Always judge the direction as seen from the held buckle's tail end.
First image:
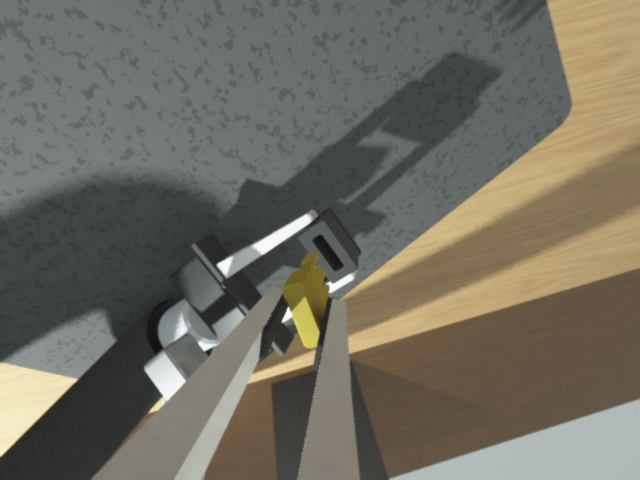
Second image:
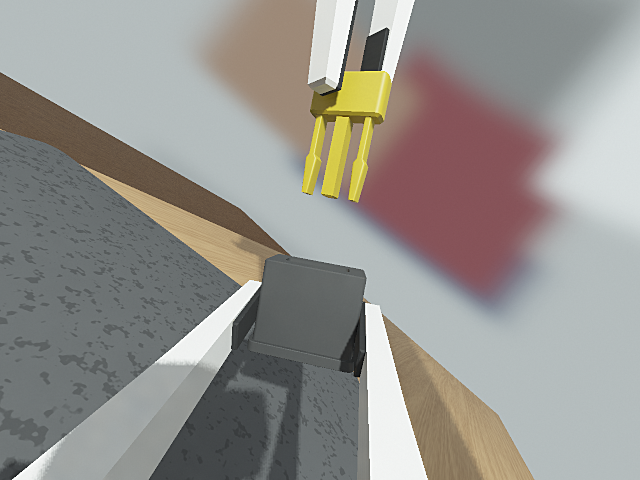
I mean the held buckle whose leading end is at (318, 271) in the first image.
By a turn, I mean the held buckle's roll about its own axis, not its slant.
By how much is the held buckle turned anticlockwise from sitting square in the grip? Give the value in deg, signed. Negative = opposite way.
+29
